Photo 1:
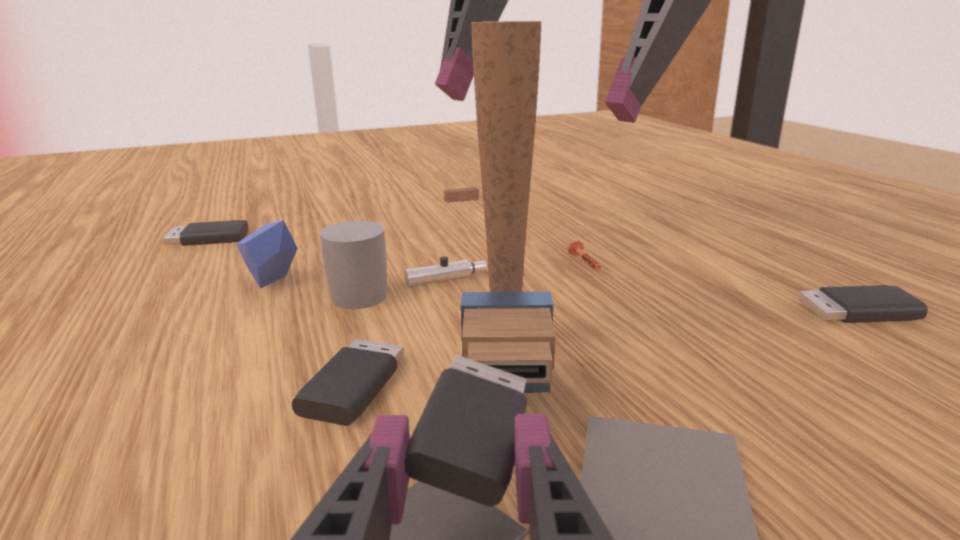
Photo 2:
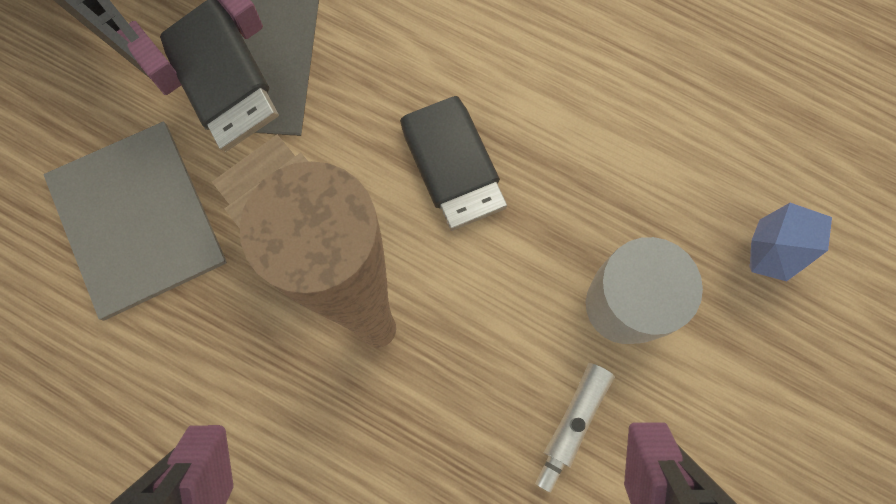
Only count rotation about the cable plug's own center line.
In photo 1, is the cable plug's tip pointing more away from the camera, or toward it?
away
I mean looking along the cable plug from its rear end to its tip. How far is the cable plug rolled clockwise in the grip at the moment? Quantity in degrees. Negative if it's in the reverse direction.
16
